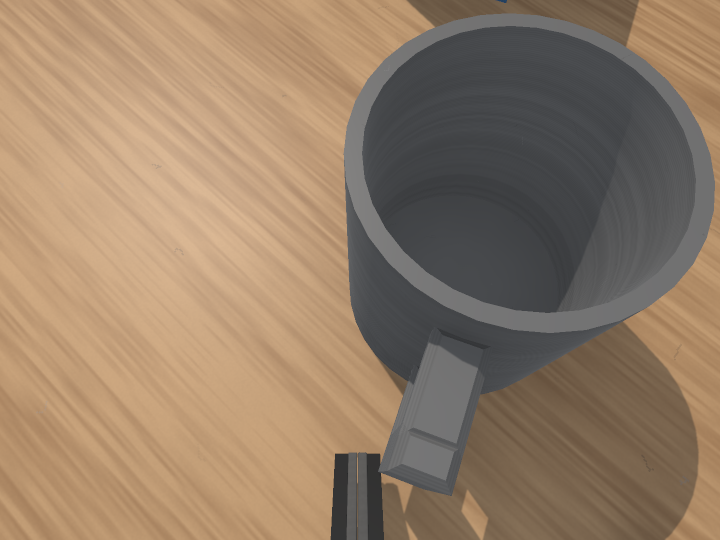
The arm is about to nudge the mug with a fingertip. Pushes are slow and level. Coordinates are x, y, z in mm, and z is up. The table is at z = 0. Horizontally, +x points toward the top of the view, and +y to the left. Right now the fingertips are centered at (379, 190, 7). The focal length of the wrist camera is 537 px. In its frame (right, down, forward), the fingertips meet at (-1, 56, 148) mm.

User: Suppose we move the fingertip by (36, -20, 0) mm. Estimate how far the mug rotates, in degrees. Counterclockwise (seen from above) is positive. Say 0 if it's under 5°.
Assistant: 0
